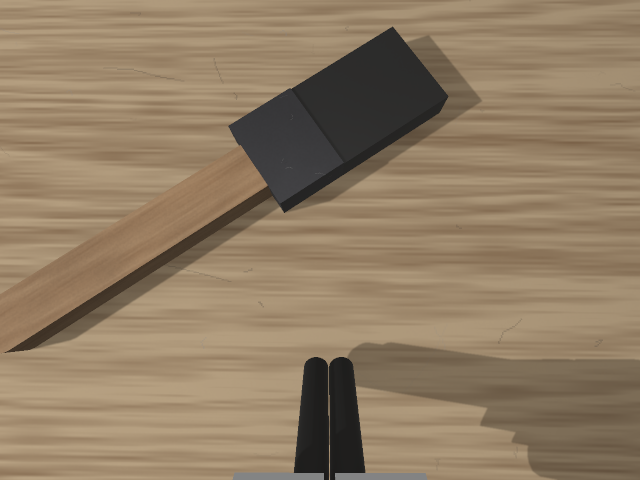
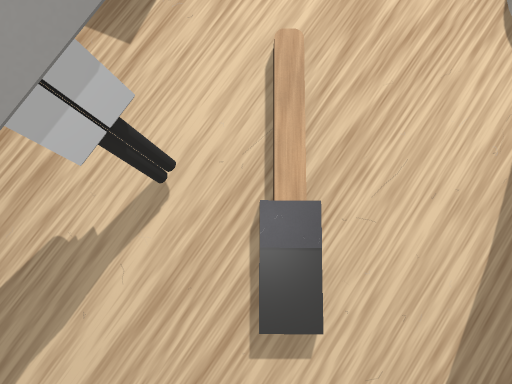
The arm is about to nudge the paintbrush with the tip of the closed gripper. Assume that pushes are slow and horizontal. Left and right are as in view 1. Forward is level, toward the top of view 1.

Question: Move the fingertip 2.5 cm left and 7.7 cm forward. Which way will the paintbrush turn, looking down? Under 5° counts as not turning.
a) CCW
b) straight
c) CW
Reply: a
